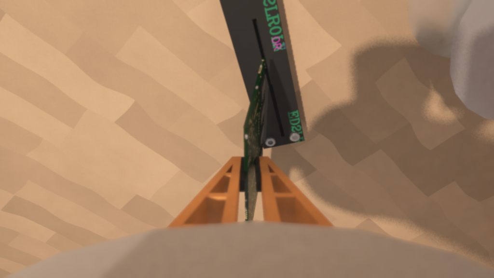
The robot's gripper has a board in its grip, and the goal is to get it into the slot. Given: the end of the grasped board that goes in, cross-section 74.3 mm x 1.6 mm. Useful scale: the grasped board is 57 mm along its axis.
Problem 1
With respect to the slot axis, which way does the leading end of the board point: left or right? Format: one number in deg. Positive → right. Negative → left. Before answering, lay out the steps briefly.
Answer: Leading end at (262, 119)
50 mm back along its center line: (248, 184)
If it were straight, that would be at (266, 181)
The difference has a component of 17.6 px left
At about 2.25 px/mm, that's 17.6 / 2.25 = 7.8 mm
Its tail end leans asin(7.8 / 50) = 9° that way, so its leading end points right
Final answer: 9
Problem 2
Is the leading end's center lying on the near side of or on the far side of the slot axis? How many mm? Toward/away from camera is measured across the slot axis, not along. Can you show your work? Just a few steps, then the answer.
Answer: Leading end at (262, 119), slot at (270, 84)
Gap along the axis ≈ 10.8 mm
Pushed straight in, it lands at (261, 108)
Its miss has a component of 23.3 px to the far side
Scale that way ≈ 1.52 px/mm
Offset = 23.3 / 1.52 = 15.3 mm
Final answer: Far side, 15.3 mm
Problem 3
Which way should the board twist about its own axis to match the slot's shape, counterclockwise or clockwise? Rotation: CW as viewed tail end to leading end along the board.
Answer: Counterclockwise
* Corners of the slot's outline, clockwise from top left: (252, 21), (256, 20), (284, 134), (281, 135)
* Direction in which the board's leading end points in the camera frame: [0.15, -0.62, 0.77]
